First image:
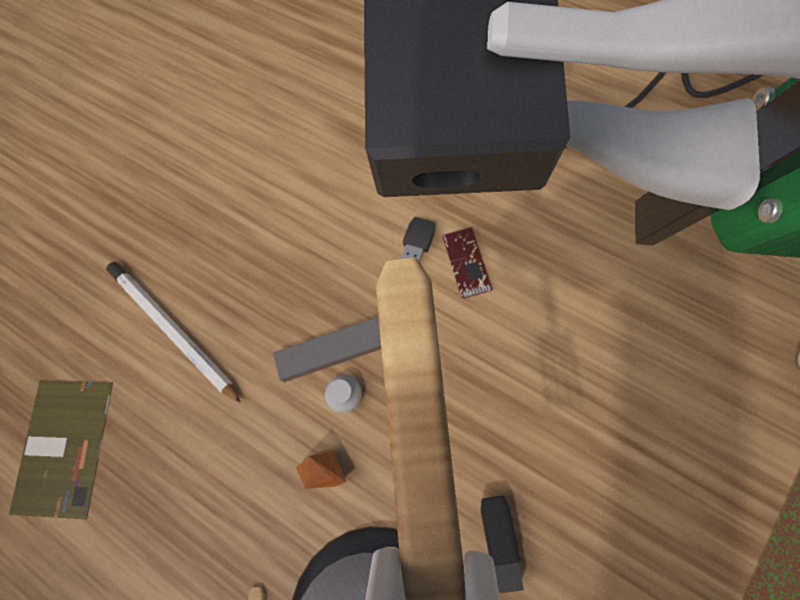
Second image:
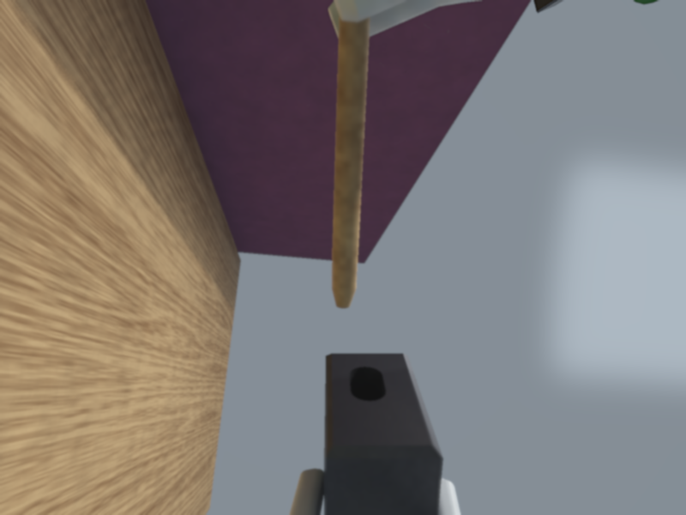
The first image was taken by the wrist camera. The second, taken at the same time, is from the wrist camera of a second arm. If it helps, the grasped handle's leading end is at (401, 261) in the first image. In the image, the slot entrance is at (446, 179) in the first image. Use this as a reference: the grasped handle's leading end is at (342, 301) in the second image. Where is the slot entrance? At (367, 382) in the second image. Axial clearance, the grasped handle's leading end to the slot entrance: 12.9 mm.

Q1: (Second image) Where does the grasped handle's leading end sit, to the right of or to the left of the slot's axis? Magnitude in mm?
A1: left, 5.0 mm
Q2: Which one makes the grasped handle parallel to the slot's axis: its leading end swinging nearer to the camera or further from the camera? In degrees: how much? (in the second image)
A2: nearer, 4°
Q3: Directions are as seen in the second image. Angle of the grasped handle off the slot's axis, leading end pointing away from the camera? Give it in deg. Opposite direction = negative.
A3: 4
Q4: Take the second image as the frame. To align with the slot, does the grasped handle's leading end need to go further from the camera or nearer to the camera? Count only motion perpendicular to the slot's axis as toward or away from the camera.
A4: nearer
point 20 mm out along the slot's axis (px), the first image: (450, 294)
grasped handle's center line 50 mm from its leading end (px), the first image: (432, 571)
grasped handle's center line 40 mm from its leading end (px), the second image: (351, 81)
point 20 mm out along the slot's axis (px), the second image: (370, 281)
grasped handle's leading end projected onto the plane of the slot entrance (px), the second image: (342, 360)
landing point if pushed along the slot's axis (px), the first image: (399, 192)
